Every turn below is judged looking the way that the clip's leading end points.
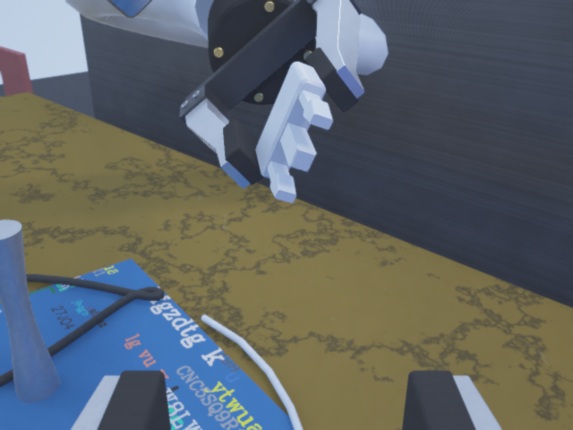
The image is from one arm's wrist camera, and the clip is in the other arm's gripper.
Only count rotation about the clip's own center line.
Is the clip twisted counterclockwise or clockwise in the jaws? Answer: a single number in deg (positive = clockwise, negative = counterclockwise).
28

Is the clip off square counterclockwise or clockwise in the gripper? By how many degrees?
28 deg clockwise
